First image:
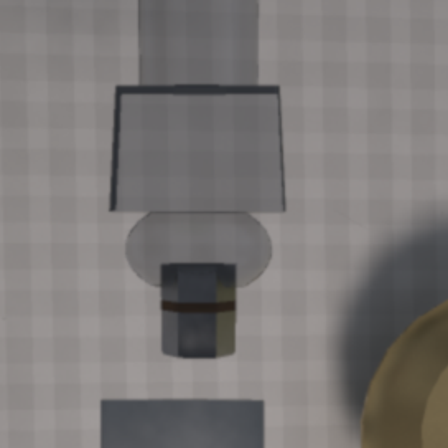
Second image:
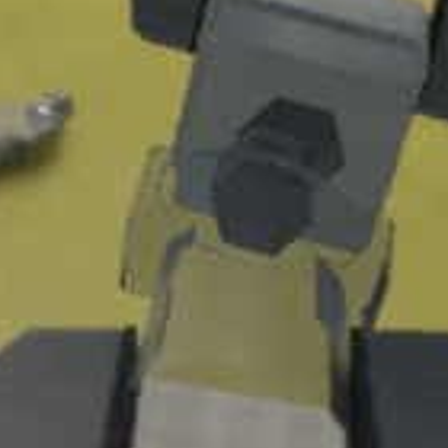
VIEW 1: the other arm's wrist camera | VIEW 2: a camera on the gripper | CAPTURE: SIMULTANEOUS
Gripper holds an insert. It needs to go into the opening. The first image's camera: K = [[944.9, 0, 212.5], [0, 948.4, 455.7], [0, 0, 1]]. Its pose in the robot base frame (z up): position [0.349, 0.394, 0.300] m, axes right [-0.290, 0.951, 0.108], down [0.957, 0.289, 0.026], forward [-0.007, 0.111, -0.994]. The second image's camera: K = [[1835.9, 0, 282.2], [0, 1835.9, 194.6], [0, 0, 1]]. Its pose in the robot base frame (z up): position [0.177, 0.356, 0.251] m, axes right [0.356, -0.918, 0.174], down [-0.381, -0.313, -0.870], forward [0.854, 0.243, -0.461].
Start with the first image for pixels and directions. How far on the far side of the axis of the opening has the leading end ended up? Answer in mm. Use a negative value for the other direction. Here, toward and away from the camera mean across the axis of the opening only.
0.5
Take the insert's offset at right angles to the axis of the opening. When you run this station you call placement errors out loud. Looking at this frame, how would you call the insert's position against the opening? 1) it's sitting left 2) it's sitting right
2
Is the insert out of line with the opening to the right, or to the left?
right
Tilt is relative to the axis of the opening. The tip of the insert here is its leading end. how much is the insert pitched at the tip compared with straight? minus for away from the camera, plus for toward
-9°
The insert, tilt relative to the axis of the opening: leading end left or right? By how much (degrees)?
0 deg
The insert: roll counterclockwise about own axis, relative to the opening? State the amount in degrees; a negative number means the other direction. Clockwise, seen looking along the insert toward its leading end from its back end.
-3
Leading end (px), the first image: [198, 354]
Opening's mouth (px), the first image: [182, 399]
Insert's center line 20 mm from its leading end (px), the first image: [198, 206]
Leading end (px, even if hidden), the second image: [265, 172]
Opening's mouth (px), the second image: [291, 148]
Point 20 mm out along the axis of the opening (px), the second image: [278, 233]
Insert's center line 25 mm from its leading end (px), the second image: [257, 246]
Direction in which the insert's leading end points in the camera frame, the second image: [0.02, -0.27, 0.96]
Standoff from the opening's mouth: 6.3 mm
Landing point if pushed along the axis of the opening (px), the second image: [270, 147]
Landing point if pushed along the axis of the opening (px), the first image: [198, 399]
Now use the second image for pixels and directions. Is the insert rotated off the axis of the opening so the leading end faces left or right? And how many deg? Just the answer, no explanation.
1 deg left
